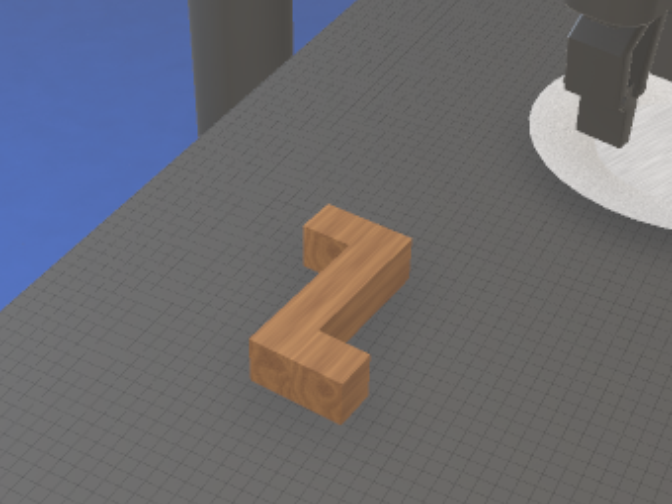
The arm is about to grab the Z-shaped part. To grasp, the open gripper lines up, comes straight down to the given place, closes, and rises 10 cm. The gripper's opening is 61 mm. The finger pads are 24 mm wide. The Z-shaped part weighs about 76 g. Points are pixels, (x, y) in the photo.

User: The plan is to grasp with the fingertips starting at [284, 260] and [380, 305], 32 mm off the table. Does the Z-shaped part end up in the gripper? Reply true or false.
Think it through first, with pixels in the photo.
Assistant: Way in: clear.
Between the pads: nothing. They close 3 mm short of it.
Answer: false
